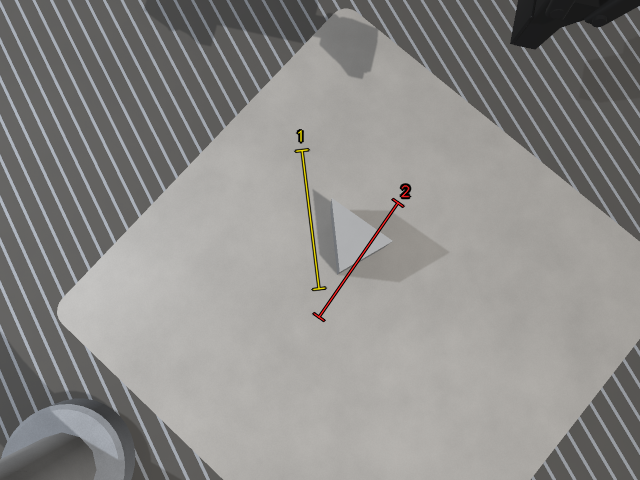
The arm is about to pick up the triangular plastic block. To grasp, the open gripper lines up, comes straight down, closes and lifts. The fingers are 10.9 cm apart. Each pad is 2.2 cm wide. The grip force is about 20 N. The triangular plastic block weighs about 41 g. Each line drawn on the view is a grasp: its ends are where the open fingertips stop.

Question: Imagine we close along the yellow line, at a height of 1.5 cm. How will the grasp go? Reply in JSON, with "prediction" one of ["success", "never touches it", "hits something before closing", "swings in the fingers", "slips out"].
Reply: {"prediction": "never touches it"}
